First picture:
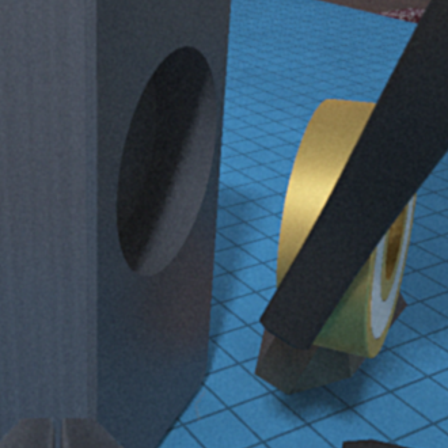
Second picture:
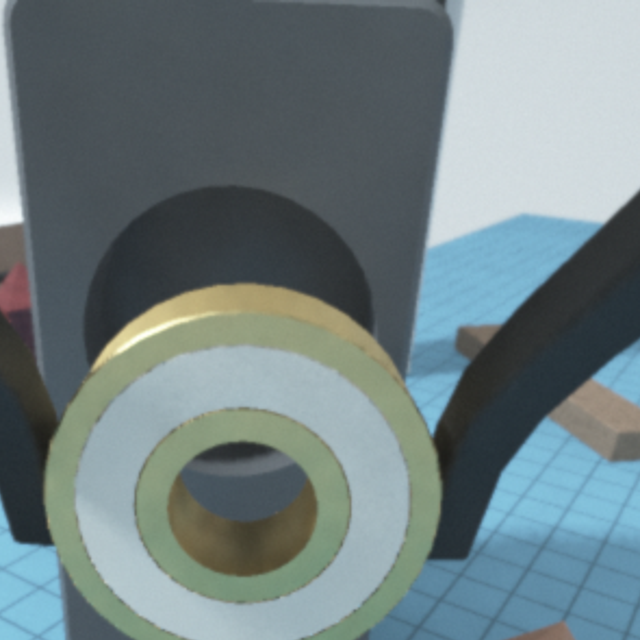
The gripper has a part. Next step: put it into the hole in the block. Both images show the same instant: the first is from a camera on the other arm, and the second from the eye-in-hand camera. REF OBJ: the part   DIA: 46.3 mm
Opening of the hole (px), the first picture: (171,163)
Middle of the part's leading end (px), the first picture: (313,219)
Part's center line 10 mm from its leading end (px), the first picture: (368,228)
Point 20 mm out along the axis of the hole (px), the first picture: (268,183)
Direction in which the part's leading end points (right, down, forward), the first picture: [-0.85, -0.15, 0.50]
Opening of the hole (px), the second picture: (230,344)
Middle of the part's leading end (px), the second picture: (244,462)
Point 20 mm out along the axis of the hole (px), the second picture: (223,388)
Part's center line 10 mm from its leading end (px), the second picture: (243,494)
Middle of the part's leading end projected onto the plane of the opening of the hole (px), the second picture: (250,387)
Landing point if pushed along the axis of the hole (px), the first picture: (177,189)

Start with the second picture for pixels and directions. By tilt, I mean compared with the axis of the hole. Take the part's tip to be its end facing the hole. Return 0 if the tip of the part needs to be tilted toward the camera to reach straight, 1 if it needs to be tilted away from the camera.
0

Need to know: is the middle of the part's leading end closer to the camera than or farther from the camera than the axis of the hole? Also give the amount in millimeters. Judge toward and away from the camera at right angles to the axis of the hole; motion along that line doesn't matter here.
Farther, 6.8 mm

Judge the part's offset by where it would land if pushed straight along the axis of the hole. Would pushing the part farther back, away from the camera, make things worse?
Yes

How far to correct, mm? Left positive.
4.0 mm

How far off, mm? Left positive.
-4.0 mm

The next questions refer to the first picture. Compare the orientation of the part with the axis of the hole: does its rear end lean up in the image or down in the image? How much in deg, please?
Up, 3°

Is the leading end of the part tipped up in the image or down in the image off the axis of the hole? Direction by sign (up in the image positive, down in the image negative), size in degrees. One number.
-3
